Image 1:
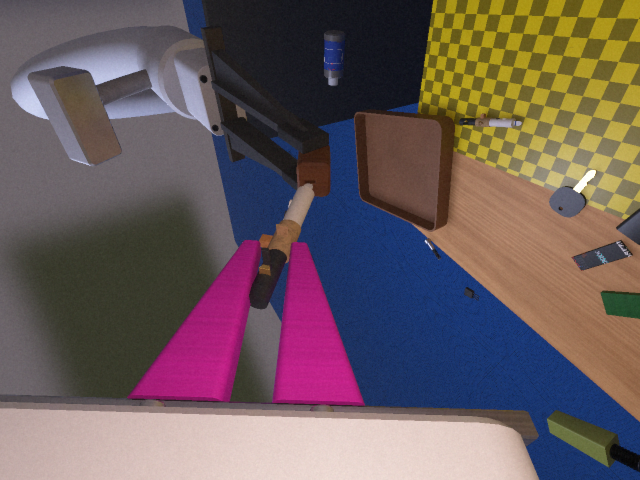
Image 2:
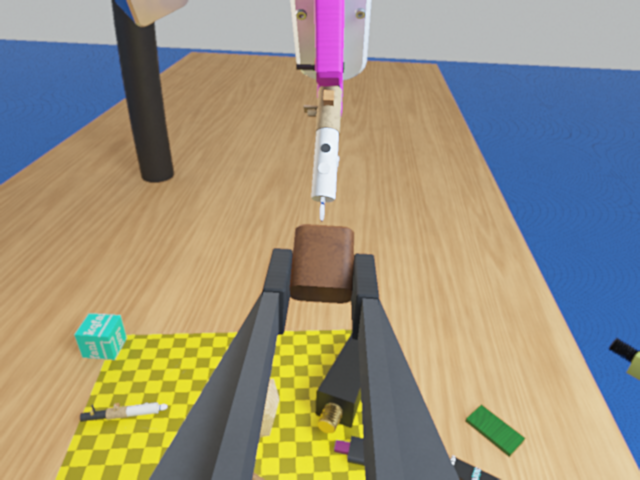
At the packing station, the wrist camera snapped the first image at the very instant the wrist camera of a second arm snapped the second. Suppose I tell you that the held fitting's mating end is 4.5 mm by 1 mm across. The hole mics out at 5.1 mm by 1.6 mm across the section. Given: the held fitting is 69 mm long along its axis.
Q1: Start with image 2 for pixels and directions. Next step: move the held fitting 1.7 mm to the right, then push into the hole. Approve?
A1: No. Tilt the held fitting's rear end 12° away from the viewer, pivoting on its tip. Then make that move, and push it straight in.
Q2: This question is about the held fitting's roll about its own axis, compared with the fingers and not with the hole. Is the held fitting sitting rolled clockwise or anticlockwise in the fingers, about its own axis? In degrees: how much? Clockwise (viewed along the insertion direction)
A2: Anticlockwise, 1°
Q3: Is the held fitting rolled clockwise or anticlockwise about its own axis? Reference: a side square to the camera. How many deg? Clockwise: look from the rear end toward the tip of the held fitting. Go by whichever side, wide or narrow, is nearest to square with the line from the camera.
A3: Can't tell exactly from this view: somewhere between 20° clockwise and 15° anticlockwise. A closer look or another angle would help.
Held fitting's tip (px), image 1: (309, 184)
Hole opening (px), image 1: (310, 182)
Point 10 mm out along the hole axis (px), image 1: (309, 194)
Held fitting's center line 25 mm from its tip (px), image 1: (294, 217)
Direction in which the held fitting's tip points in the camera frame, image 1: [0.23, -0.67, 0.70]
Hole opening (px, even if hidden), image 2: (326, 232)
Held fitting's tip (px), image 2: (321, 220)
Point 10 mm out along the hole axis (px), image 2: (327, 206)
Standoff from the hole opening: 4.1 mm
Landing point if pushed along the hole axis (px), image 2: (320, 231)
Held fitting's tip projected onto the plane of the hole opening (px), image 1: (309, 179)
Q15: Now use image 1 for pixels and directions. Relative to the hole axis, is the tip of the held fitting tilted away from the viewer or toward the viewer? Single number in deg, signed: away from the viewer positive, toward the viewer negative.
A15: -1
